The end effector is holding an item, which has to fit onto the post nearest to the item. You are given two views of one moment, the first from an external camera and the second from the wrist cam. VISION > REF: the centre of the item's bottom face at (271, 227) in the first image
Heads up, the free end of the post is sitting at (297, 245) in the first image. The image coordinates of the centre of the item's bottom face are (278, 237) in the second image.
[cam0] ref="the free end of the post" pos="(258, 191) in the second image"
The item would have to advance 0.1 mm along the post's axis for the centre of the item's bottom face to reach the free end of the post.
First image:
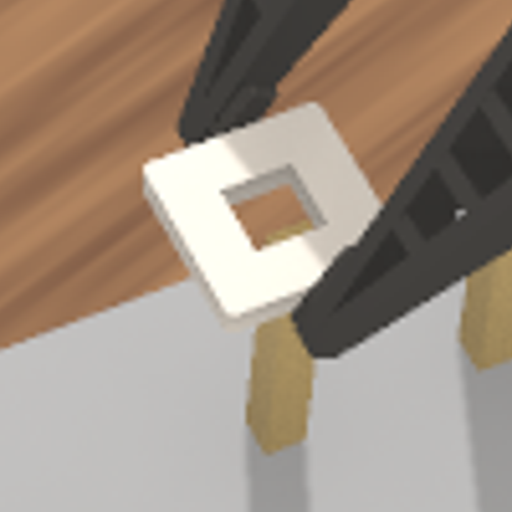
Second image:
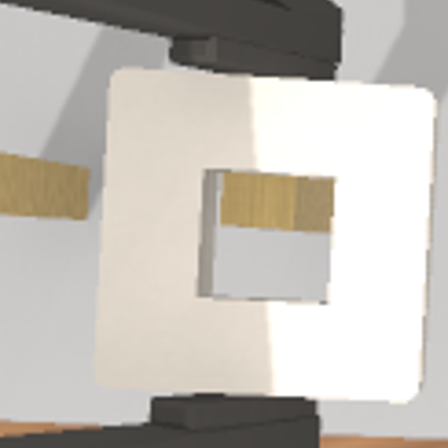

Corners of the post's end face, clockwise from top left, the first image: (265, 235), (307, 219), (329, 255), (287, 271)

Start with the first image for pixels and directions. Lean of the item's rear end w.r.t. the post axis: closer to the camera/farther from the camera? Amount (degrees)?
0 deg

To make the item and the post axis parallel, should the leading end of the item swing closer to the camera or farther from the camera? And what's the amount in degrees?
0 deg
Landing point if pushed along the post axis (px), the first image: (271, 228)

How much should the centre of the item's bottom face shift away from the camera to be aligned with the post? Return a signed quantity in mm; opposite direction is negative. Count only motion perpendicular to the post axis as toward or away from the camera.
-2.2

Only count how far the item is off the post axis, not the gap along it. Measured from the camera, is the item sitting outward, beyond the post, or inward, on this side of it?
Outward
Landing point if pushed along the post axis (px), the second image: (279, 237)
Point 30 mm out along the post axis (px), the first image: (314, 107)
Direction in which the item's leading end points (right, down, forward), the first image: [-0.03, 0.63, 0.78]

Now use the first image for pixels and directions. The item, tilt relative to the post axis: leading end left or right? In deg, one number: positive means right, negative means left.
0
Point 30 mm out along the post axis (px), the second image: (141, 166)
